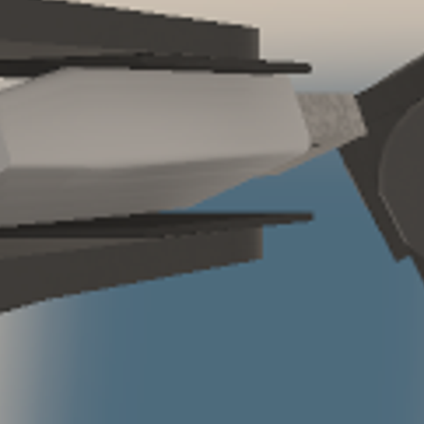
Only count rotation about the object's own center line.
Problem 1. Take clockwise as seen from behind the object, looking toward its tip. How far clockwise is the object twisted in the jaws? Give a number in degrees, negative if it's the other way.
-20
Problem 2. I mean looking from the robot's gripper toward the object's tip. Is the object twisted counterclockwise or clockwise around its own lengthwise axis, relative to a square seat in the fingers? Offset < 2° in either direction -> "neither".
counterclockwise
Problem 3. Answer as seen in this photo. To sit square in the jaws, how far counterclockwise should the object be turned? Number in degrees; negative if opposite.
-20
